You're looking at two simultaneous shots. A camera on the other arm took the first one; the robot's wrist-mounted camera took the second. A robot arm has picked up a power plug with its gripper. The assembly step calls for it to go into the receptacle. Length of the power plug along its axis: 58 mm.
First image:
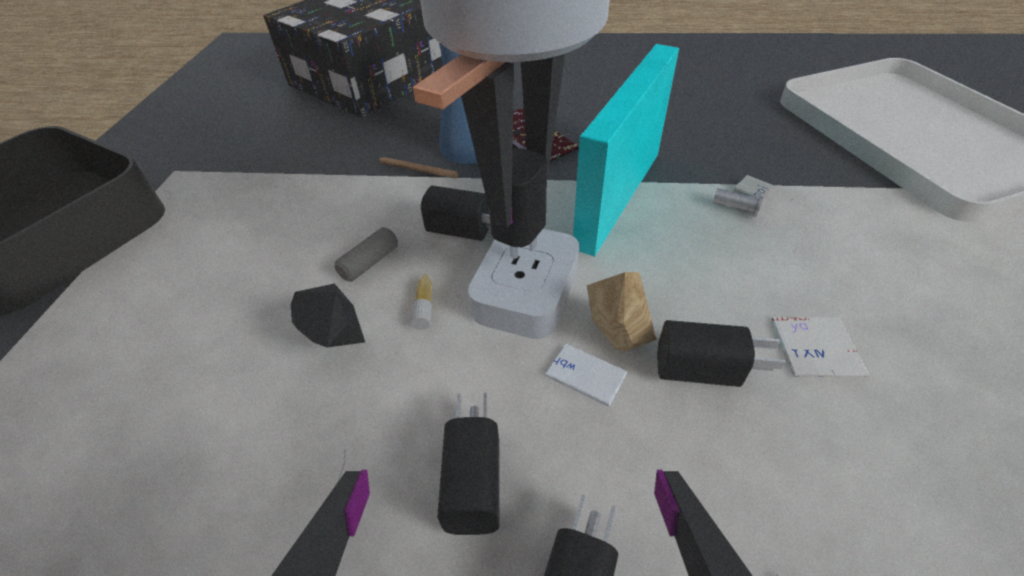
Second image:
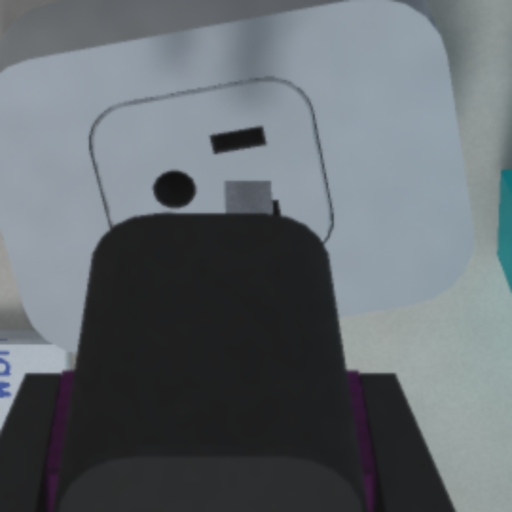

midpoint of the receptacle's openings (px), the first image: [522, 268]
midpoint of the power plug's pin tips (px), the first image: [519, 250]
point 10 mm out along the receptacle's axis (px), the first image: [522, 255]
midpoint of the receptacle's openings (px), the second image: [212, 182]
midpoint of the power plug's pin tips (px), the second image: [210, 224]
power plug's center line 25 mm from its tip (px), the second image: [210, 338]
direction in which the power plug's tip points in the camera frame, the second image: [0.00, -0.33, 0.94]
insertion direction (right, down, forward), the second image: [0.00, -0.33, 0.94]
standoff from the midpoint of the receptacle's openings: 14.0 mm
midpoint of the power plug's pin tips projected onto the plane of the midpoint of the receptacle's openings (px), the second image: [210, 172]
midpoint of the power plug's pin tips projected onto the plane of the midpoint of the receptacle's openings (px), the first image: [520, 267]
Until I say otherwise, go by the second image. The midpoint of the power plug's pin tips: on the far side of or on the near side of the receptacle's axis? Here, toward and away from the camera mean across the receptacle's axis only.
near side
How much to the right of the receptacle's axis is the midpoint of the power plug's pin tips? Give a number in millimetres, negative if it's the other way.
-0.3
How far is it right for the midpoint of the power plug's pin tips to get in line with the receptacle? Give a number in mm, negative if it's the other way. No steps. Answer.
0.3
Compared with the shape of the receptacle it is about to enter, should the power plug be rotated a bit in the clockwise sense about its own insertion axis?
No
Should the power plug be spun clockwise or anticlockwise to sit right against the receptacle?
anticlockwise
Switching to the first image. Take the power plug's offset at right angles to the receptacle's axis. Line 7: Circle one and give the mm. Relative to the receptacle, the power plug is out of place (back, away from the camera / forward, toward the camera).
Back, away from the camera, 0.6 mm
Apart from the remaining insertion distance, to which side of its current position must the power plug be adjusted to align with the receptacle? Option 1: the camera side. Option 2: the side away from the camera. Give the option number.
1
